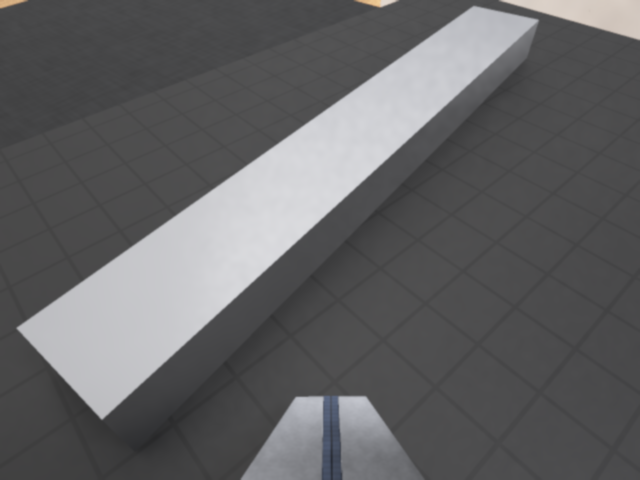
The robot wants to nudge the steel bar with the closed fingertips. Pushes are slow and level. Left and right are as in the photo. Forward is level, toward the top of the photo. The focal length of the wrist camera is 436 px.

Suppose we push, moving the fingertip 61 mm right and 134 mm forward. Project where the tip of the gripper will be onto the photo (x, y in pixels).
[460, 109]

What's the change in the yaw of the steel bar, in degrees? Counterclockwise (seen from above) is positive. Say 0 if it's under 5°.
0
